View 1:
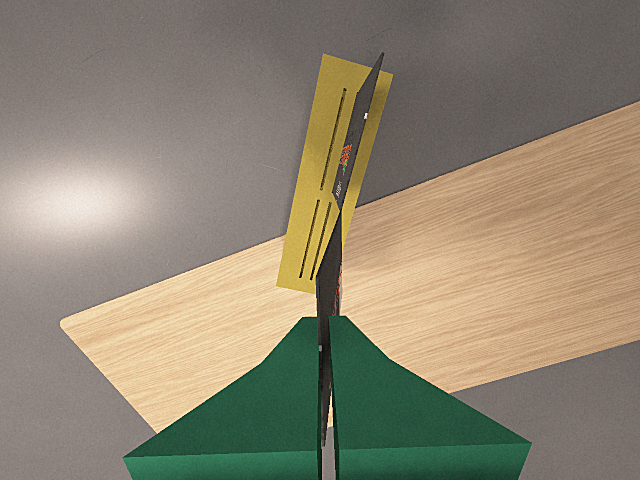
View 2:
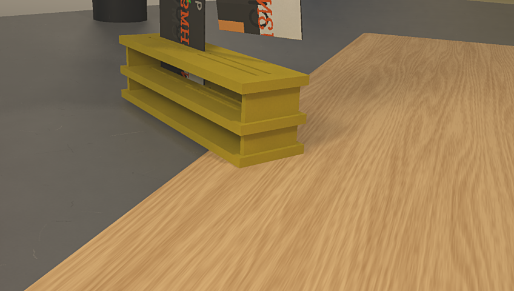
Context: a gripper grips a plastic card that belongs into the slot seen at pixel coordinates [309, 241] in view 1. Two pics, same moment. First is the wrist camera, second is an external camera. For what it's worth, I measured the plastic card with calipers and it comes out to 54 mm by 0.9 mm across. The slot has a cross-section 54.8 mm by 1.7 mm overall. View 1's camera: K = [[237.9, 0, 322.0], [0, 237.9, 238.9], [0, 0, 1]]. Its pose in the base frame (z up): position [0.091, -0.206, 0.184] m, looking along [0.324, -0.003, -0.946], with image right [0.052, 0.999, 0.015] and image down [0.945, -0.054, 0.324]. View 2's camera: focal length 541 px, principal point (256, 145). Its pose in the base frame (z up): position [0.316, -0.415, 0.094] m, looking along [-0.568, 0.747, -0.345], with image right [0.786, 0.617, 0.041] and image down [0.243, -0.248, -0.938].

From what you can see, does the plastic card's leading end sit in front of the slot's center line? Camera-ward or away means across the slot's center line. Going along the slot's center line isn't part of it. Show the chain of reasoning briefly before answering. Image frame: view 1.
View 1: tip at (341, 254), slot at (309, 241)
View 2: tip at (258, 34), slot at (225, 64)
Let g be the gap along the axis, d the offset away from view 1's camera, and s the offset to the right in view 1
s ≈ 19.5 mm
In view 1 it looks 5.7 mm out along the axis: 0.33 g + 0.93 d - 0.18 s = 5.7
In view 2 it looks 15.3 mm out along the axis: 0.98 g - 0.13 d + 0.16 s = 15.3
Solving: g = 13.1 mm, d = 5.2 mm
=> No
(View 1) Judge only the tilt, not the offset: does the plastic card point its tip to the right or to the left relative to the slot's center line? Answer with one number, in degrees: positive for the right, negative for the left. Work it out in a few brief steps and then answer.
Tip at (341, 254)
50 mm back along its center line: (333, 298)
If it were straight, that would be at (352, 302)
The difference has a component of 18.8 px to the left
At about 2.51 px/mm, that's 18.8 / 2.51 = 7.5 mm
Its tail end leans asin(7.5 / 50) = 9° that way, so its tip points to the right
=> +9
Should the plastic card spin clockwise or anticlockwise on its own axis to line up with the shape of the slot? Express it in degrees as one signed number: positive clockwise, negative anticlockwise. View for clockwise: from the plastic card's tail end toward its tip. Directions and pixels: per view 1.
+15
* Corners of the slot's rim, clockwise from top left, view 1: (317, 200), (319, 200), (301, 277), (299, 276)
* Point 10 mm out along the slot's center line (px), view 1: (308, 246)
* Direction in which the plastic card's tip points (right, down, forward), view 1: [0.14, -0.29, 0.95]
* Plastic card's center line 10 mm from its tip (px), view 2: (257, 14)
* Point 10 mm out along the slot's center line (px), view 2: (225, 43)
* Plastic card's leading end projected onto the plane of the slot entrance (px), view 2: (257, 60)
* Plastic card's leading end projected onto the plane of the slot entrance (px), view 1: (339, 246)
